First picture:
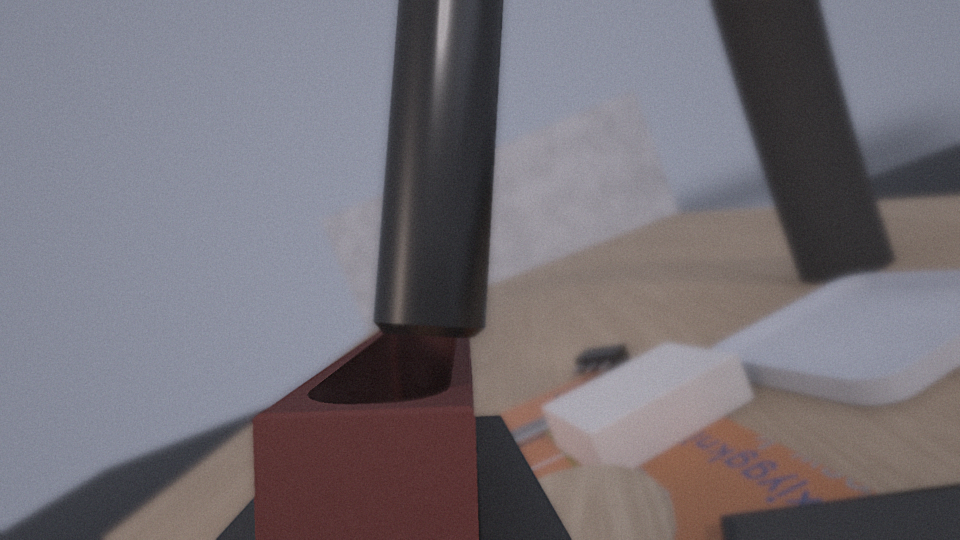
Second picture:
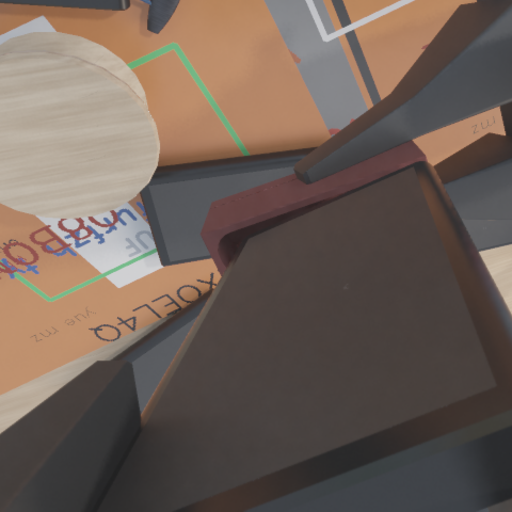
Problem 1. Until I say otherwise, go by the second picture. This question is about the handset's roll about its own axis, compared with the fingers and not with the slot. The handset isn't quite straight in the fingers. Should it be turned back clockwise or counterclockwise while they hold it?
It should be turned back clockwise, 24 degrees.
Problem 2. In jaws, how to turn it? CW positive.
+24°
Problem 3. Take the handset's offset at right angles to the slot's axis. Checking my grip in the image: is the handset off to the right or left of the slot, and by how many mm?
Right, 5 mm
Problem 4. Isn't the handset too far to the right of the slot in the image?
Yes
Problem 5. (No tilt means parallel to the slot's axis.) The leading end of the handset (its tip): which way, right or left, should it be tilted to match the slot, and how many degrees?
Left, 7°
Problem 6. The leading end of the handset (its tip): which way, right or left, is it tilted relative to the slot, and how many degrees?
Right, 7°
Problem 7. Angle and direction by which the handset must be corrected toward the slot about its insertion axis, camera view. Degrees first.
6° clockwise
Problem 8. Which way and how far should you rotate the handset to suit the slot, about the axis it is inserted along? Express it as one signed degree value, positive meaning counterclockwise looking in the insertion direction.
-6°
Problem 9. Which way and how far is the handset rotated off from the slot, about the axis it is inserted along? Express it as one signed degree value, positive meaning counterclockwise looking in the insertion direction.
+6°
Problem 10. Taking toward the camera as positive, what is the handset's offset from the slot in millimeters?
3 mm
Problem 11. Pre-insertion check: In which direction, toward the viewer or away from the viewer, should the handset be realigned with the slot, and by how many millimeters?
Away from the viewer, 3 mm
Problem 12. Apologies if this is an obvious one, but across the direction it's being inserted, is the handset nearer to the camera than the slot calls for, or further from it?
nearer
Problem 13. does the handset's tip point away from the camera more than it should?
yes
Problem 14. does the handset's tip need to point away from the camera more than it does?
no
